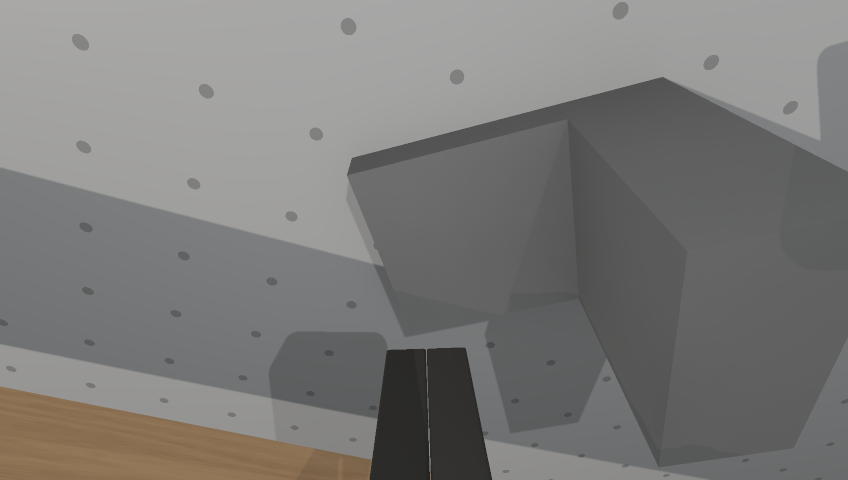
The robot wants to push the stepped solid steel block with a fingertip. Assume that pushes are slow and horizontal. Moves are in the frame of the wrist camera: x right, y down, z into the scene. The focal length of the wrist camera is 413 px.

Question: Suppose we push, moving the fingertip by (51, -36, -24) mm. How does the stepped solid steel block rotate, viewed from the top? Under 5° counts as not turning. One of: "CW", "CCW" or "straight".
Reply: CW

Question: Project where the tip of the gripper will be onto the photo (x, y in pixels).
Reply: (722, 207)

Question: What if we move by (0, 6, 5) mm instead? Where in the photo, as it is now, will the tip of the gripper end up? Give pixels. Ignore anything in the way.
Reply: (424, 389)
